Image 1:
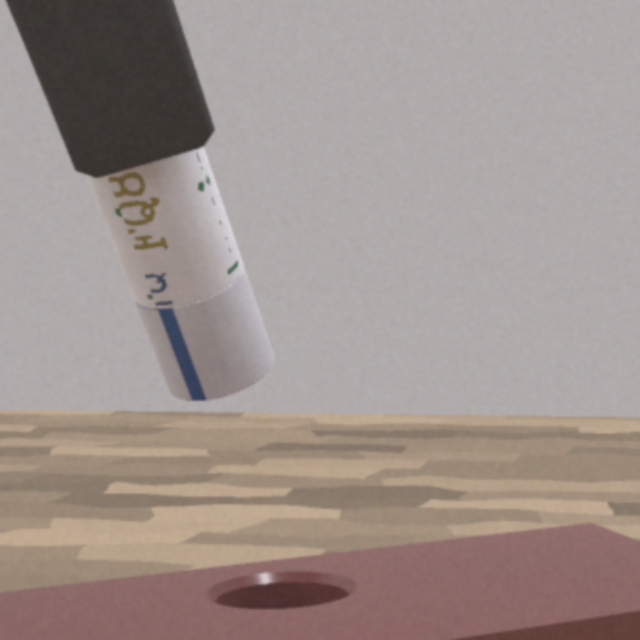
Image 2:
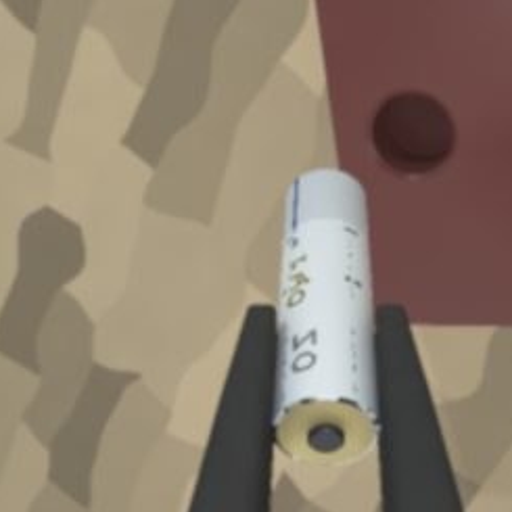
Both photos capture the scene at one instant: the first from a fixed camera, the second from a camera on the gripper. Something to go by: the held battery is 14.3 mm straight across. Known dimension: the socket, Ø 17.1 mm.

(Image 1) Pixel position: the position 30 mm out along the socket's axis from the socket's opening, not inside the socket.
[277, 361]

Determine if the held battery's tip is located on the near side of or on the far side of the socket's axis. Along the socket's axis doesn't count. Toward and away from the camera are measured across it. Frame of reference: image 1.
Far side

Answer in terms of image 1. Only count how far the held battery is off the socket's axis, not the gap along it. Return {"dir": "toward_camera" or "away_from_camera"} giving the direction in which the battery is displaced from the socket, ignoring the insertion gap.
{"dir": "away_from_camera"}

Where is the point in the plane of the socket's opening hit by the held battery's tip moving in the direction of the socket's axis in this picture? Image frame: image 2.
[367, 158]

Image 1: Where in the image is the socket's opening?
[282, 589]

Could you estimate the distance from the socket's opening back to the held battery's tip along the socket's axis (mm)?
28 mm

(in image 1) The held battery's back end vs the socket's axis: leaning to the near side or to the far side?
Near side

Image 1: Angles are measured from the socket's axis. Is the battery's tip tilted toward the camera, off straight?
No.

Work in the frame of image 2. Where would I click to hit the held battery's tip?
[326, 200]

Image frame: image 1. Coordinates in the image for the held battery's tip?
[222, 374]

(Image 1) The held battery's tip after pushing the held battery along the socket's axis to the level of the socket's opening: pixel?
[227, 577]

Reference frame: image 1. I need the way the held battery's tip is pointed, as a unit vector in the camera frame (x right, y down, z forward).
[0.18, 0.86, 0.48]

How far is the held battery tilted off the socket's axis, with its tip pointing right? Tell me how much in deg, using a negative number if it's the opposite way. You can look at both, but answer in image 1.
15.7

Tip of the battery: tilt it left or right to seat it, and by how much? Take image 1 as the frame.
Left by 15.7°

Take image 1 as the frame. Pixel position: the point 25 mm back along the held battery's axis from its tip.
[161, 203]

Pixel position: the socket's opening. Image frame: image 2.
[410, 135]

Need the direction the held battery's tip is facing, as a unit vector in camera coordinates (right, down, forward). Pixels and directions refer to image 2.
[0.00, -0.56, 0.83]

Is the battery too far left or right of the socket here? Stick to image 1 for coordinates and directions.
left

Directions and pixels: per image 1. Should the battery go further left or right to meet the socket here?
right

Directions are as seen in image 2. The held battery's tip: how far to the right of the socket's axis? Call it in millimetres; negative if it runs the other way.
-9

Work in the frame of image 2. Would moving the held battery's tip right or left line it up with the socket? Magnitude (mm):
Right, 9 mm
